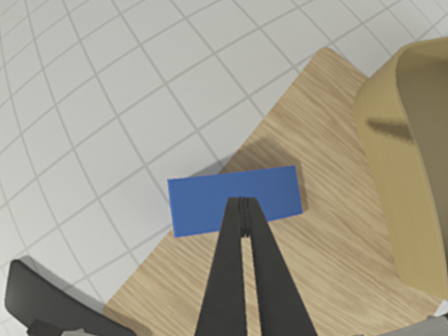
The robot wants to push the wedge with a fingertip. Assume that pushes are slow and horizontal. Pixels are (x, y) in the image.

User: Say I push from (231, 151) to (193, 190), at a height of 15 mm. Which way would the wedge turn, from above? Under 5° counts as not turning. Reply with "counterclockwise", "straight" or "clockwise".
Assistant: counterclockwise
